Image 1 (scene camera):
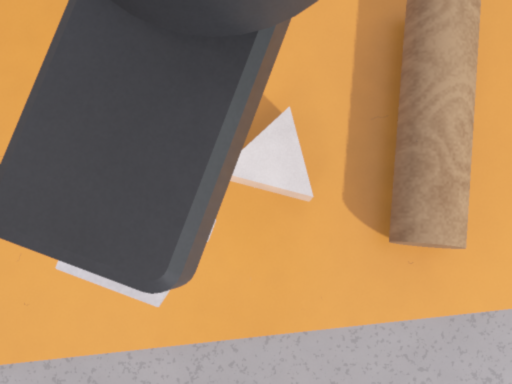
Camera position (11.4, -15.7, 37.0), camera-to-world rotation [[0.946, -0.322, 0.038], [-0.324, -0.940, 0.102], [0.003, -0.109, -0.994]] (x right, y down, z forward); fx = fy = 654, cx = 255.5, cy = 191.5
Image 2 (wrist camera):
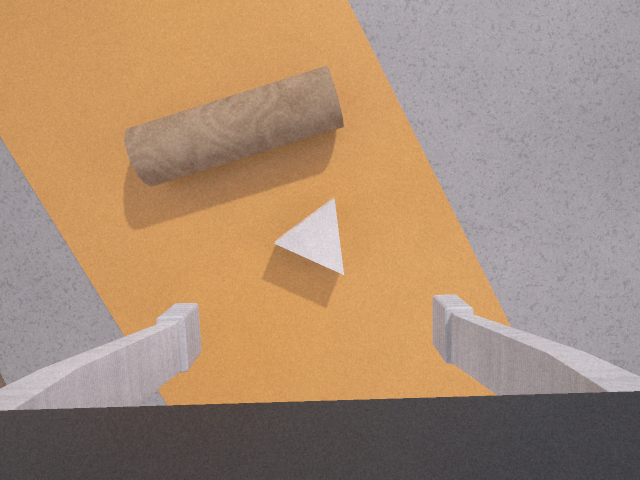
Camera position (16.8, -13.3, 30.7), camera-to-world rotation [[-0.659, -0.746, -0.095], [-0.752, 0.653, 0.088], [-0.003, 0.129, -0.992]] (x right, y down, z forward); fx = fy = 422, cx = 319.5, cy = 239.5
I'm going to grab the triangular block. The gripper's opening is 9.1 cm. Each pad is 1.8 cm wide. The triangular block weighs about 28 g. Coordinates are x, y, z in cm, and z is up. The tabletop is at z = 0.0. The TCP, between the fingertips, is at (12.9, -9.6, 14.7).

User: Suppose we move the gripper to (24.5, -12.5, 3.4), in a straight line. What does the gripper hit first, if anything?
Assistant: The wooden rod
